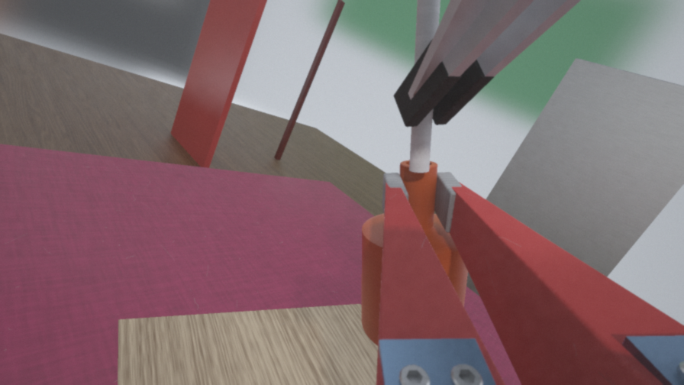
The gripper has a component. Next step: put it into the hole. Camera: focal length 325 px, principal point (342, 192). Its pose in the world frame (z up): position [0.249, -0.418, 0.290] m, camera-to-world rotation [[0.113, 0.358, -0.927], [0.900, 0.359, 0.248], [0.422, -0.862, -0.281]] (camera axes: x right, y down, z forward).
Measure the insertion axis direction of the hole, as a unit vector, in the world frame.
[0.07, 0.43, -0.90]
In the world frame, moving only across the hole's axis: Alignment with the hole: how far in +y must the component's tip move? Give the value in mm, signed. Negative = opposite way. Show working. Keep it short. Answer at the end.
Move right ≈ -0.4 mm, along [0.34, 0.84, 0.43]
Move away from the camera ≈ 15.5 mm, along [-0.94, 0.34, 0.08]
y: -0.4 × 0.84 + 15.5 × 0.34 = 4.9 mm
Answer: 4.9
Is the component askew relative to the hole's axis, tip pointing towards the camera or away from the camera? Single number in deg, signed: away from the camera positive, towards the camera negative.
0
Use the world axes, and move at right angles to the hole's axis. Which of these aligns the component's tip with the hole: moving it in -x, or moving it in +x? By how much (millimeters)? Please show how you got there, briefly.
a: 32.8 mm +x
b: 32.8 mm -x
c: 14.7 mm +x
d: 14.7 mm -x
Move right ≈ -0.4 mm, along [0.34, 0.84, 0.43]
Move away from the camera ≈ 15.5 mm, along [-0.94, 0.34, 0.08]
x: -0.4 × 0.34 + 15.5 × -0.94 = -14.7 mm
Answer: d
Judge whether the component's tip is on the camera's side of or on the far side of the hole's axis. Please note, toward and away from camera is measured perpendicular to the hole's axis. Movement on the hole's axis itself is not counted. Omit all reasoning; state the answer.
Camera's side
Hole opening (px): (418, 163)
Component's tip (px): (419, 170)
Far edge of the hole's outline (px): (418, 160)
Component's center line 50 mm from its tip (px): (426, 44)
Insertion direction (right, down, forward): [0.01, 0.96, 0.29]
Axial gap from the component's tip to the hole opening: 0.2 mm
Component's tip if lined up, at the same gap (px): (418, 162)
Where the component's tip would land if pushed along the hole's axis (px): (419, 170)
